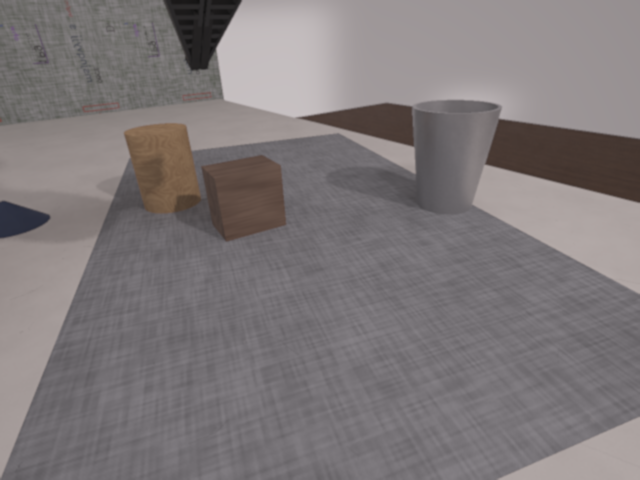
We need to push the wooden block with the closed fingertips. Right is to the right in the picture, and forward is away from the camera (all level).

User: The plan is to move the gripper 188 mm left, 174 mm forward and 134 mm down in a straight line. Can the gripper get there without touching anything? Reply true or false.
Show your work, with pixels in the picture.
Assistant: Path of the gripper's tip: (196, 64) to (98, 194)
Height above the table: 146 mm to 11 mm
After 240 mm, the body of the gripper hits the cylinder at (162, 133).
Answer: false
